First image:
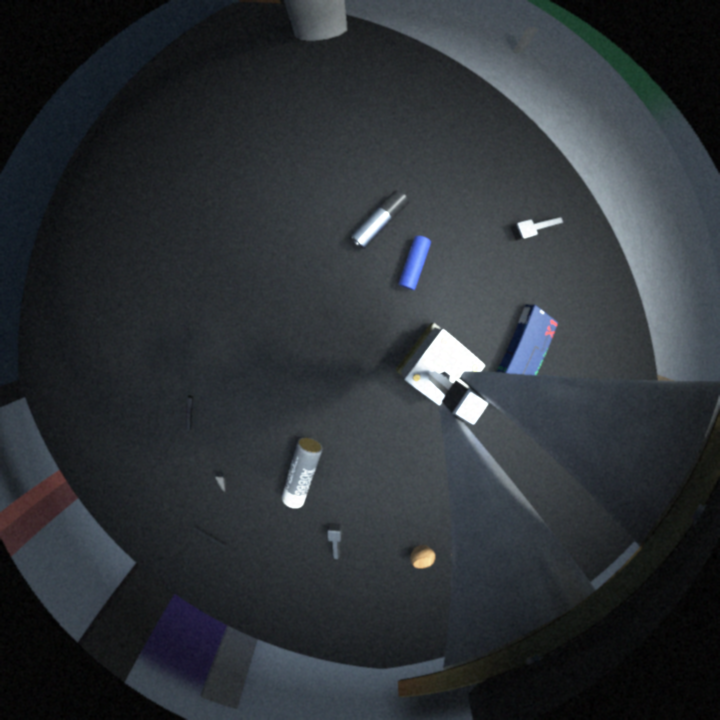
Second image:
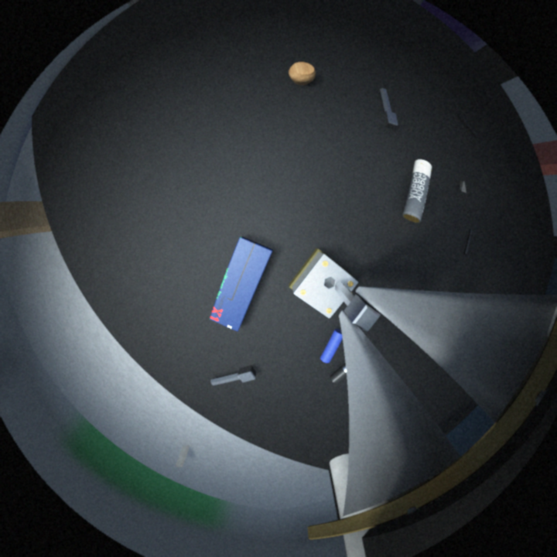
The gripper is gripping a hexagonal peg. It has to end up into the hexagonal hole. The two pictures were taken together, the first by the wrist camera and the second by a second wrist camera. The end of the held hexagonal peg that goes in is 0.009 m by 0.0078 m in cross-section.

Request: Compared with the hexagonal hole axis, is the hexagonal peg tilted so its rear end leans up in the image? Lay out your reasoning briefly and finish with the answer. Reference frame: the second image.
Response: Tip at (339, 286)
50 mm back along its center line: (361, 312)
If it were straight, that would be at (364, 309)
The difference has a component of 3.3 px down in the image
At about 1.58 px/mm, that's 3.3 / 1.58 = 2.1 mm
Its rear end leans asin(2.1 / 50) = 2° that way, so its tip points up in the image
Final answer: no
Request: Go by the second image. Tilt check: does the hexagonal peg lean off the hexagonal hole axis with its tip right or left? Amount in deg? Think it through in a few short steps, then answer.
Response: Tip at (339, 286)
50 mm back along its center line: (361, 312)
If it were straight, that would be at (364, 309)
The difference has a component of 1.8 px left
At about 1.49 px/mm, that's 1.8 / 1.49 = 1.2 mm
Its rear end leans asin(1.2 / 50) = 1° that way, so its tip points right
Final answer: 1° right
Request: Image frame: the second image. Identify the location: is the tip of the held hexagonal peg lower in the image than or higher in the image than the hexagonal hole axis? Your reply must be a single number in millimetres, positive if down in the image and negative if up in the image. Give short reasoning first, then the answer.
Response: Tip at (339, 286), hexagonal hole at (329, 282)
Gap along the axis ≈ 3.8 mm
Pushed straight in, it lands at (338, 285)
Its miss has a component of 2.8 px down in the image
Scale that way ≈ 1.16 px/mm
Offset = 2.8 / 1.16 = 2.4 mm
Final answer: +2.4
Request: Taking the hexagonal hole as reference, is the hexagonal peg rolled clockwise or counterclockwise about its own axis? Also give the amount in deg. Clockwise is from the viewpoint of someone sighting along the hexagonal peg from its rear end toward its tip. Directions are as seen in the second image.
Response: 4° counterclockwise
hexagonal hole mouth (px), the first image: (443, 378)
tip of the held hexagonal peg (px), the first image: (434, 376)
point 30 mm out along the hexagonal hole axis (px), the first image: (458, 393)
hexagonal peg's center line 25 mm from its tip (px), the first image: (446, 387)
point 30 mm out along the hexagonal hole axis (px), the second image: (340, 293)
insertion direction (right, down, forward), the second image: [0.00, -0.21, 0.98]
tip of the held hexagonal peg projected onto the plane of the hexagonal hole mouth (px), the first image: (432, 375)
